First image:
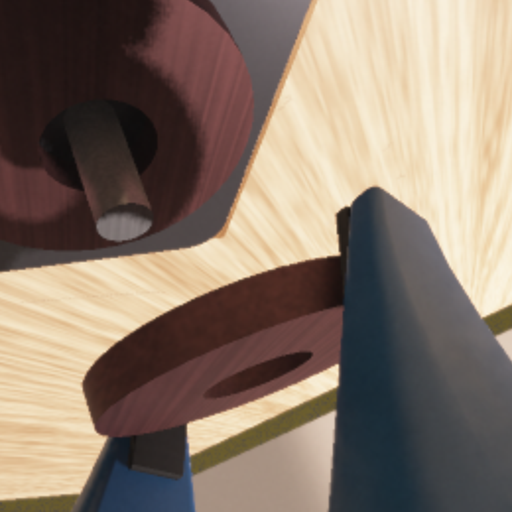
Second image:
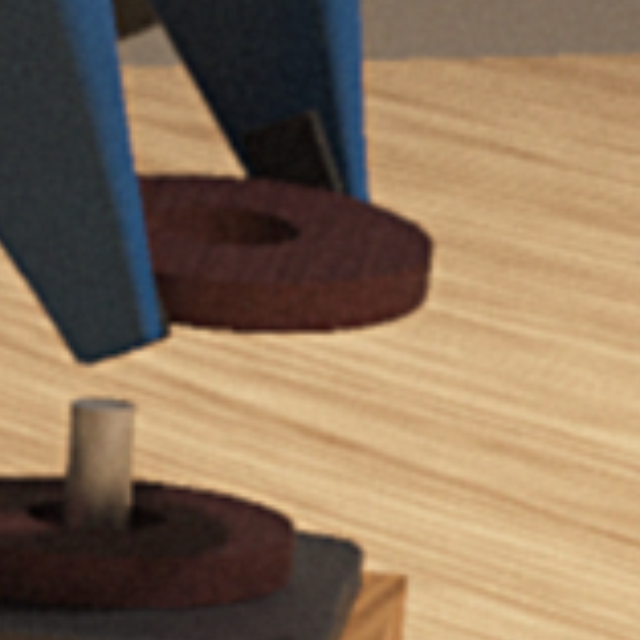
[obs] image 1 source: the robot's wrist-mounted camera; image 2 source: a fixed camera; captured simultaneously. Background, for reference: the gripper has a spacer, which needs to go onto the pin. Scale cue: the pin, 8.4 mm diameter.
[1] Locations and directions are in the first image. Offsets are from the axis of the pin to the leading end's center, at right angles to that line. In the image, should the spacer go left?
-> Yes

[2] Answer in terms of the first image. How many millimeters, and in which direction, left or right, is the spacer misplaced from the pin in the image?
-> 10.6 mm, right

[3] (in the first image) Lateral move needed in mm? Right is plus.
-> -10.6 mm

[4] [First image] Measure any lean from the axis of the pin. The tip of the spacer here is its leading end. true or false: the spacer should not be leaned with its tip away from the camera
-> false

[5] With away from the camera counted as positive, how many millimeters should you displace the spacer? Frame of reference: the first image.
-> -13.1 mm
